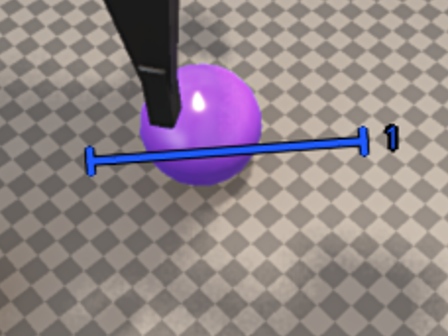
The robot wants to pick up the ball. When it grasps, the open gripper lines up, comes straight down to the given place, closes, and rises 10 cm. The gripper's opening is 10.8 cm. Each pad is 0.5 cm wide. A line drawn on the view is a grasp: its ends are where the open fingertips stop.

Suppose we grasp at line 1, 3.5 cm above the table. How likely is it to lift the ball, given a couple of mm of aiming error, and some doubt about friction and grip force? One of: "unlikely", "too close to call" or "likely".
unlikely
